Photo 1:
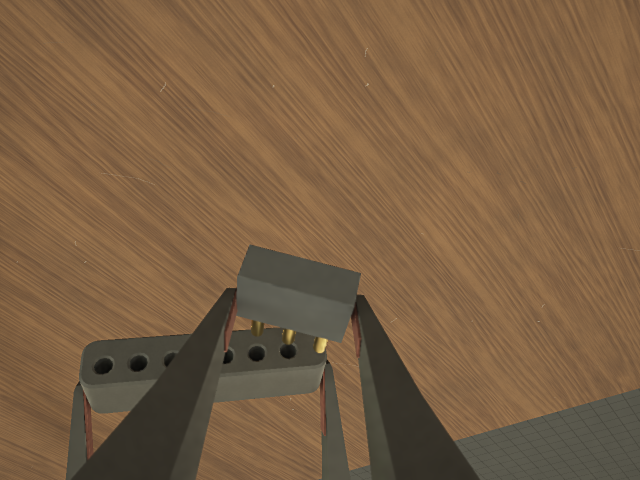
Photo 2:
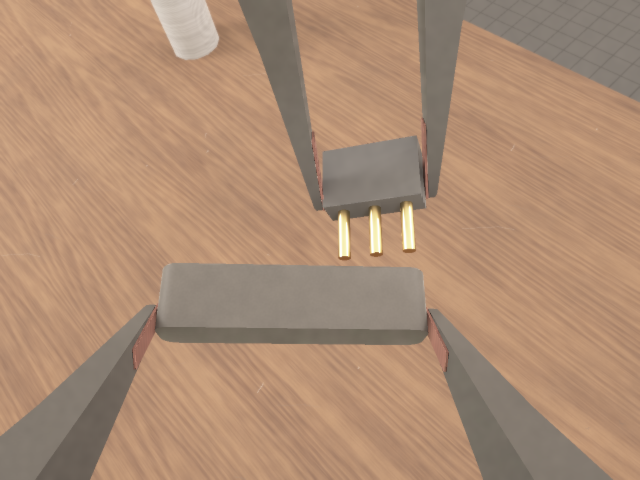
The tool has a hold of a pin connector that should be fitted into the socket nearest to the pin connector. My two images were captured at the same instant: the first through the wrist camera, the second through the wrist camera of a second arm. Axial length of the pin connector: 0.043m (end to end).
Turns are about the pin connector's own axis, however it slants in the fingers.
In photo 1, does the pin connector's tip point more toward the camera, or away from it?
away
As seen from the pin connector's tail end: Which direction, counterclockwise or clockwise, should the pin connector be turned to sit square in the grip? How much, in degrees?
11° counterclockwise
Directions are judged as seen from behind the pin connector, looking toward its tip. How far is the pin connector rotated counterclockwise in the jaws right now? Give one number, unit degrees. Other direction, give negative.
-11
